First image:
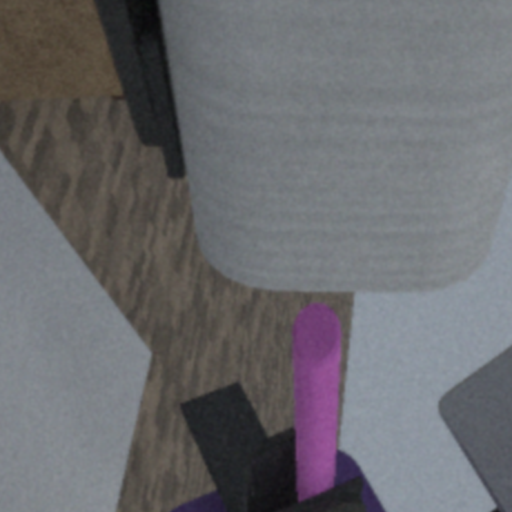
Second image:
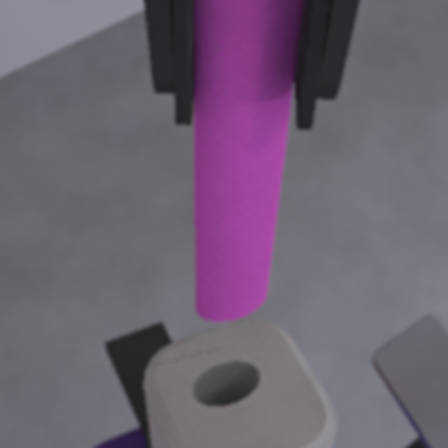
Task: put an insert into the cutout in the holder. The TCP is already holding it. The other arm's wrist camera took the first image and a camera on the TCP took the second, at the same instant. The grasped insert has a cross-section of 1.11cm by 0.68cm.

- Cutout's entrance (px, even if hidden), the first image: (319, 198)
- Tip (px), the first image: (316, 331)
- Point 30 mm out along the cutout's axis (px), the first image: (316, 356)
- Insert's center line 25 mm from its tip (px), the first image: (316, 425)
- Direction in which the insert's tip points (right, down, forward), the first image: [0.02, -0.57, -0.82]
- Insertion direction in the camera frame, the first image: [0.03, -0.57, -0.82]
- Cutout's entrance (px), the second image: (226, 383)
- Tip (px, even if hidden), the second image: (231, 302)
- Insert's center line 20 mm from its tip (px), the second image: (236, 209)
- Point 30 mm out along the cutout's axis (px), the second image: (232, 278)
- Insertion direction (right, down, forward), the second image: [-0.04, 0.56, 0.83]
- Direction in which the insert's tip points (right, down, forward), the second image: [-0.04, 0.56, 0.83]
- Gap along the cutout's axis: 24.2 mm
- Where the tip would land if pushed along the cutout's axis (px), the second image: (226, 383)
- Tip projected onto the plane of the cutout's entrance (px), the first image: (319, 198)
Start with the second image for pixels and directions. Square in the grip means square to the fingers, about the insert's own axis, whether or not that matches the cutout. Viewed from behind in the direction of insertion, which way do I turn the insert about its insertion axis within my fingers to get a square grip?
Clockwise
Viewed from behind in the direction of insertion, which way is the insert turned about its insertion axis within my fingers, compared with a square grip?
Anticlockwise
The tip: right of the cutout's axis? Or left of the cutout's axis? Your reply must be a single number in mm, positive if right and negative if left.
0.0
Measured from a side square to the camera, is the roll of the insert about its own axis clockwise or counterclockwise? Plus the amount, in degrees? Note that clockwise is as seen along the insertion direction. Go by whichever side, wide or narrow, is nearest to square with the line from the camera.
28° counterclockwise
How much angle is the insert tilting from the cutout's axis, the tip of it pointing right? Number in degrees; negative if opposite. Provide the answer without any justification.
0
